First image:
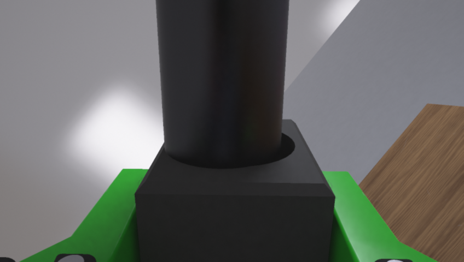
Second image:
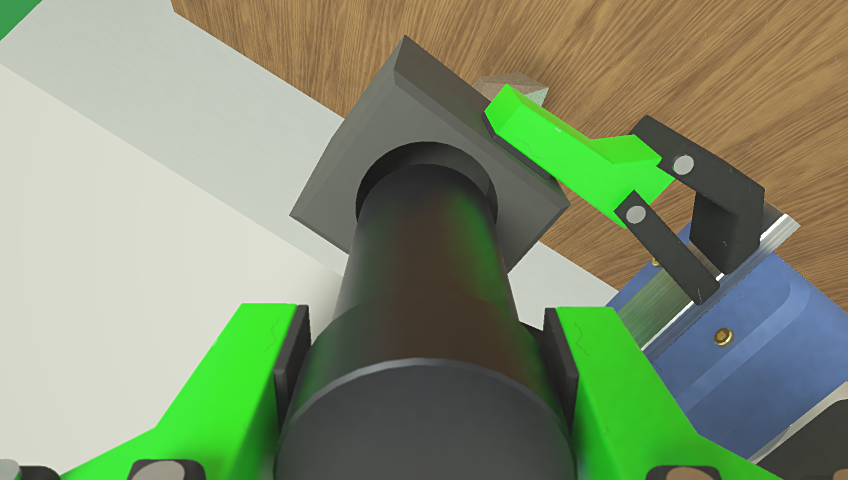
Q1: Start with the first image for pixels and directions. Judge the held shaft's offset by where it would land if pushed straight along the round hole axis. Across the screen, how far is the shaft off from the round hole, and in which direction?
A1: 3 mm to the left

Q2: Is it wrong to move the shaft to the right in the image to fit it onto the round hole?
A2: No

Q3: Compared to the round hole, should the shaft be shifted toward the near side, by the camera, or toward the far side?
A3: Toward the far side, 2 mm.

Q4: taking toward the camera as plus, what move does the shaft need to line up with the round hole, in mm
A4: -2 mm

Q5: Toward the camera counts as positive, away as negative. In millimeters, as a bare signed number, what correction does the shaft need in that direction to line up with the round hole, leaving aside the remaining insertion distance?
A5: -2
